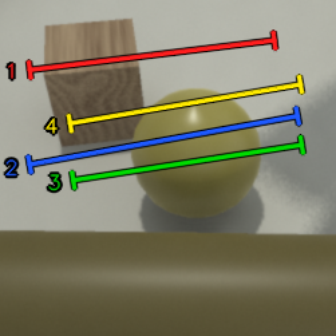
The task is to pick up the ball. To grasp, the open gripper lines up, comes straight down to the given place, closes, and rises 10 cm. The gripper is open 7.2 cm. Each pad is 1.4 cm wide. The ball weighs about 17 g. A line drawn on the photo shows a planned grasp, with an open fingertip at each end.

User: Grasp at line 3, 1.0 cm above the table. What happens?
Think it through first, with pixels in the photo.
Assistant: Open fingertips: (73, 180) and (301, 144)
Way in: clear.
The fingers overlap it by 2.8 cm from their tips.
Width at the pads: 3.7 cm
Once gripped, the pads press on it head-on.
Weight: about 17 g
Center of mass: (196, 153), 0.6 cm horizontally from the middle of where it's gripped
The pads can hold that.
Answer: It's held firmly, and lifts cleanly.
